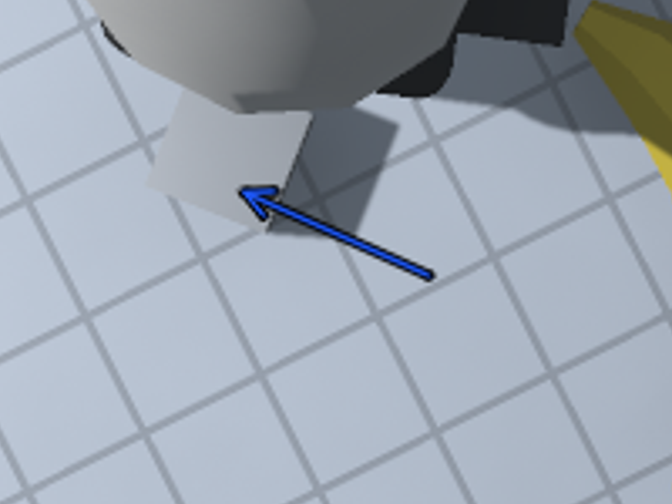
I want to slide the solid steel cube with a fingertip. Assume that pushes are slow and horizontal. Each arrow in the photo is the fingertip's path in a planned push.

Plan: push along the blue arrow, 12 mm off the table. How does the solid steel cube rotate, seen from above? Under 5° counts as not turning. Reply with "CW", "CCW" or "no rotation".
CW
